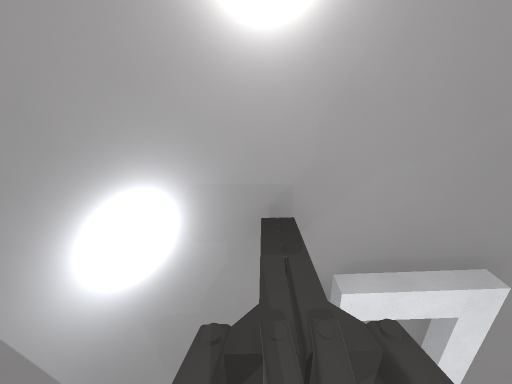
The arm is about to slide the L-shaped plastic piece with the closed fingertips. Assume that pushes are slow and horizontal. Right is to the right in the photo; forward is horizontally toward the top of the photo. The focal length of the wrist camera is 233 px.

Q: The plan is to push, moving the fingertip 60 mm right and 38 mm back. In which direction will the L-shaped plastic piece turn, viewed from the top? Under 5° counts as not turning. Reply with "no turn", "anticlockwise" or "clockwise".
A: anticlockwise
